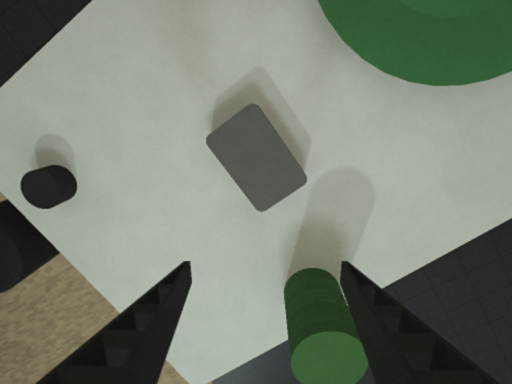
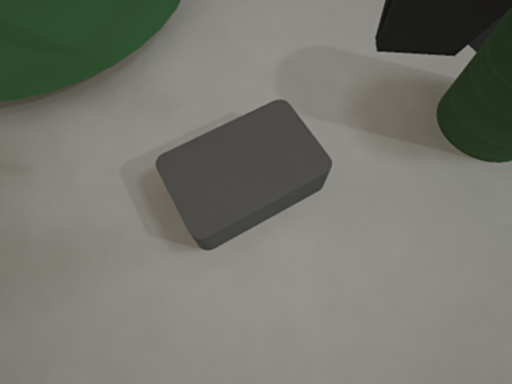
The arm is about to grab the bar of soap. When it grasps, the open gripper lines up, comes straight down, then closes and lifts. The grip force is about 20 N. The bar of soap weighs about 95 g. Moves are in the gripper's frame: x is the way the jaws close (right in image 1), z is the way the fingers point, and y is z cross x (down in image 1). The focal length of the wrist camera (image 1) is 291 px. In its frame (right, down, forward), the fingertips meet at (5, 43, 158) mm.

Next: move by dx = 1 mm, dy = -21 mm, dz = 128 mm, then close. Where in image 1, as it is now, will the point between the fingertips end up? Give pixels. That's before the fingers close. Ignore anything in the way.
(265, 177)

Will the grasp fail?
No
